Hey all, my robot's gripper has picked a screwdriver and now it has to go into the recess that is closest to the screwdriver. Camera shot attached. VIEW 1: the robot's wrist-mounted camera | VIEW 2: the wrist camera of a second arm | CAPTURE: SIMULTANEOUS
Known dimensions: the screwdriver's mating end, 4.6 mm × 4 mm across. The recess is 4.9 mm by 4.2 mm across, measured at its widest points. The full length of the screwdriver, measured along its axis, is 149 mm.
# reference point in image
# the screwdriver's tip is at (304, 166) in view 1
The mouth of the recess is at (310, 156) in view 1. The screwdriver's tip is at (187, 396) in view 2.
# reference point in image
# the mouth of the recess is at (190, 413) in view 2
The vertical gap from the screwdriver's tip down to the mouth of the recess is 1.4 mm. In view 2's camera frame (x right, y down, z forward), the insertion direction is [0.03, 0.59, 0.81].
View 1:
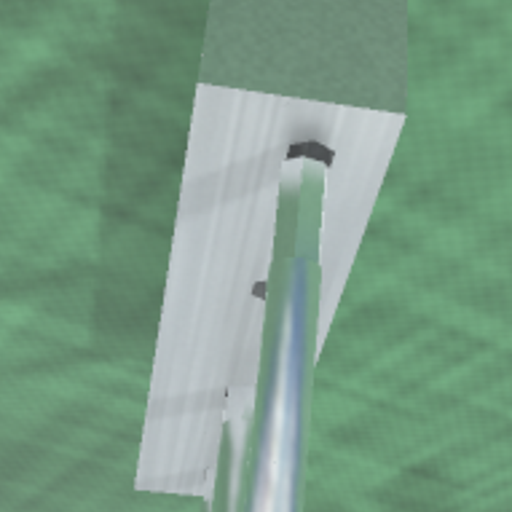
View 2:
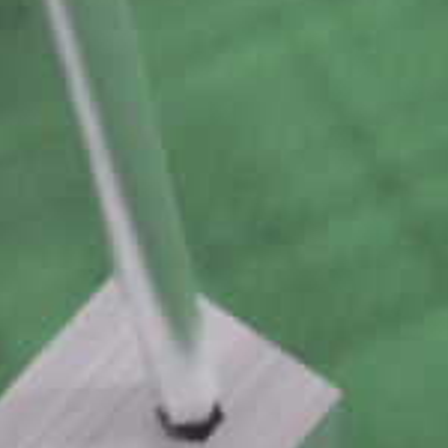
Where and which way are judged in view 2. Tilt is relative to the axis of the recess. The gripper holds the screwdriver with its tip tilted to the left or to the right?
The tip is tilted to the right.
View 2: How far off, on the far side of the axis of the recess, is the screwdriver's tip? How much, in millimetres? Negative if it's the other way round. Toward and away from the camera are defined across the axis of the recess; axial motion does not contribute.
0.5
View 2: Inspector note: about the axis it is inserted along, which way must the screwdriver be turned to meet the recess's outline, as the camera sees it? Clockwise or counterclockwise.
clockwise
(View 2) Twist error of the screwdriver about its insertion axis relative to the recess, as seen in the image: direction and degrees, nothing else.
counterclockwise 11°
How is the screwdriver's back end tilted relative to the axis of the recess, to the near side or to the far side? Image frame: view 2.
near side
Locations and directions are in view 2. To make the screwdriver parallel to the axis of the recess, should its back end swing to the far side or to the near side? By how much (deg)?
far side, 8°
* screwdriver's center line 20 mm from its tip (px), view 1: (285, 379)
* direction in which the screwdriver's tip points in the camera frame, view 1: [0.04, -0.86, 0.51]
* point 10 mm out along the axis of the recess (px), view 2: (191, 343)
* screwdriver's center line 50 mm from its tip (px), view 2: (94, 62)
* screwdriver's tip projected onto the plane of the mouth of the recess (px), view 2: (187, 406)
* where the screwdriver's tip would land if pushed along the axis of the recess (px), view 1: (305, 153)
